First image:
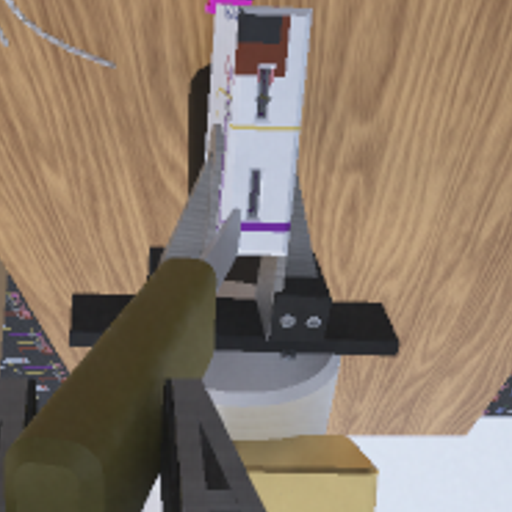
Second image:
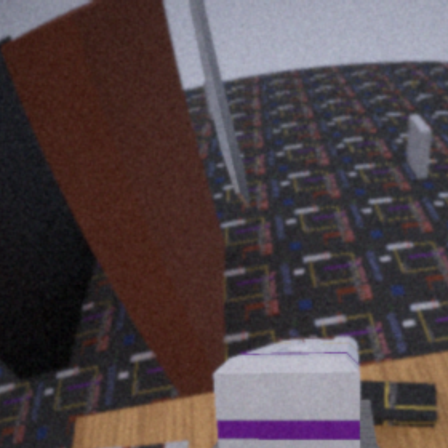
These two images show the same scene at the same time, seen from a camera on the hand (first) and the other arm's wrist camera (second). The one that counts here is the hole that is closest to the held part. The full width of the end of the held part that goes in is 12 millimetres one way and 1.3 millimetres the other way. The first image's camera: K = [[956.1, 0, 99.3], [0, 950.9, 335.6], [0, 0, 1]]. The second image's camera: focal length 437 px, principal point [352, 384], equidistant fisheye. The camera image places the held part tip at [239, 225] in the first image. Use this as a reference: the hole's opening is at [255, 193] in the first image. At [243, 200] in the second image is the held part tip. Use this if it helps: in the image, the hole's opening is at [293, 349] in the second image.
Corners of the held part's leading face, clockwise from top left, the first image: [238, 208], [241, 208], [239, 242], [237, 242]
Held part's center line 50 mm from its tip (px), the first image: [208, 276]
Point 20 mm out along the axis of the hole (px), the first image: [267, 209]
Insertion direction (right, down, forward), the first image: [0.00, -0.34, 0.94]
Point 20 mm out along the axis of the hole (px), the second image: [291, 230]
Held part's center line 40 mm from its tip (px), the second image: [202, 25]
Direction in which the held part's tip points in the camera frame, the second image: [0.27, 0.95, 0.14]
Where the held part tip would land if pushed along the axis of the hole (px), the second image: [244, 351]
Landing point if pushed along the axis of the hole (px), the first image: [226, 205]
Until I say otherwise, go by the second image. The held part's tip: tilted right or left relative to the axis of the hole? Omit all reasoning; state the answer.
Right
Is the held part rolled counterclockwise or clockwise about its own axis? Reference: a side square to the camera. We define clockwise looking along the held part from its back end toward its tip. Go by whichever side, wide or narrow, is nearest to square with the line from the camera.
Clockwise
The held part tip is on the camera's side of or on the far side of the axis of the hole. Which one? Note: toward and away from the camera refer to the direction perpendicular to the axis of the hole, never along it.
Camera's side
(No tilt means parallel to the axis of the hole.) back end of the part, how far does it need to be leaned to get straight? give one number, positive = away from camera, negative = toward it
-3°
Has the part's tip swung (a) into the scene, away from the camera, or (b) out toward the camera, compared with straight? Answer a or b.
b
